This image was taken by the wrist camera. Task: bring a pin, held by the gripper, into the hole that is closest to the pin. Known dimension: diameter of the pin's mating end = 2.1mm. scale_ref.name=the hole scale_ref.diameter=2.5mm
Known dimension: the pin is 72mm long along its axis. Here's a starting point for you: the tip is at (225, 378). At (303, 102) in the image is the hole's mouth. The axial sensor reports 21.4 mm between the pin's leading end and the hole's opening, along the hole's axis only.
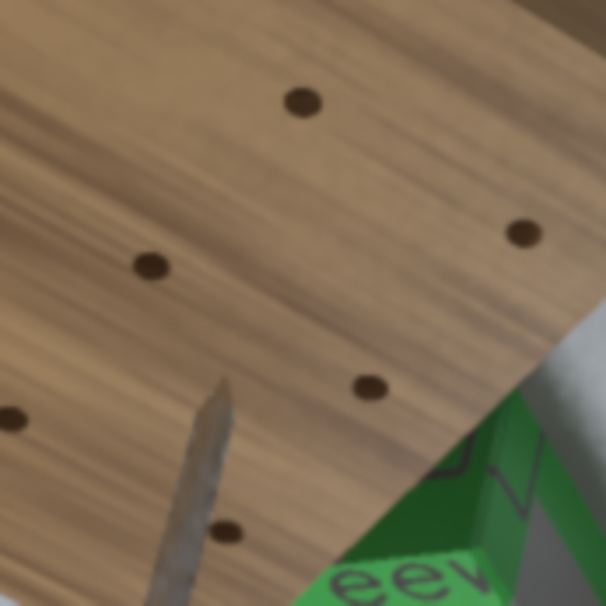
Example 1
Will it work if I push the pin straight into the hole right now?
No. Tilt the pin's back end 9 degrees away from the viewer, pivoting on its tip. Then guide it straight in.
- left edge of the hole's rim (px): (283, 98)
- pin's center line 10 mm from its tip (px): (189, 518)
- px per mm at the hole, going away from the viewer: 12.5
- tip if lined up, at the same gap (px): (225, 383)
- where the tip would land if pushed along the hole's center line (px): (303, 98)
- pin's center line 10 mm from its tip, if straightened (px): (179, 543)
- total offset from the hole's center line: 0.4 mm
